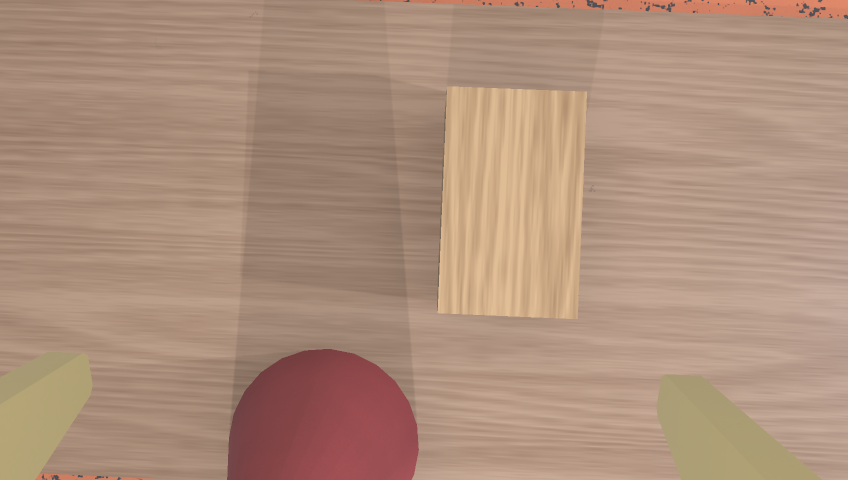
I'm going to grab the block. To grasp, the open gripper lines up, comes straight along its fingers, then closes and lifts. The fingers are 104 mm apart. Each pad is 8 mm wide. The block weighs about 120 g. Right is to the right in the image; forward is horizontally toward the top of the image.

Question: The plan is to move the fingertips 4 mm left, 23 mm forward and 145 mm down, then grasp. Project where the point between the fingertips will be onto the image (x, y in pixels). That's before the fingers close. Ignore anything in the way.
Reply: (395, 248)

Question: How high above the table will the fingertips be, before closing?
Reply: 18 mm

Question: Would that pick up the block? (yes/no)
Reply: no
